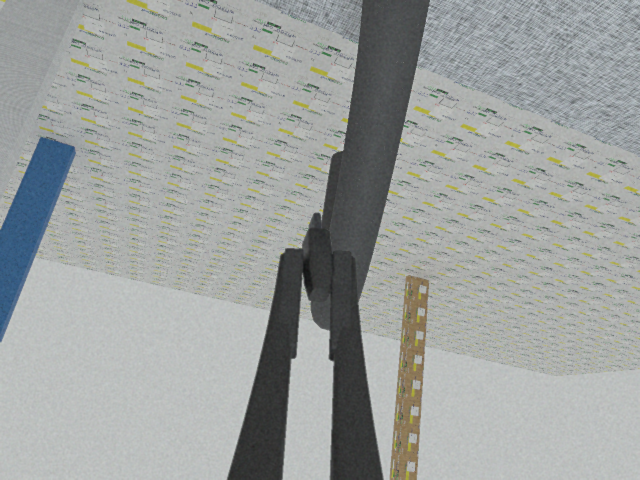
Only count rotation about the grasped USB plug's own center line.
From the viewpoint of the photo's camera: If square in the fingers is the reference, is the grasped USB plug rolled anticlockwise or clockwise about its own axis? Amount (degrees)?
13° clockwise
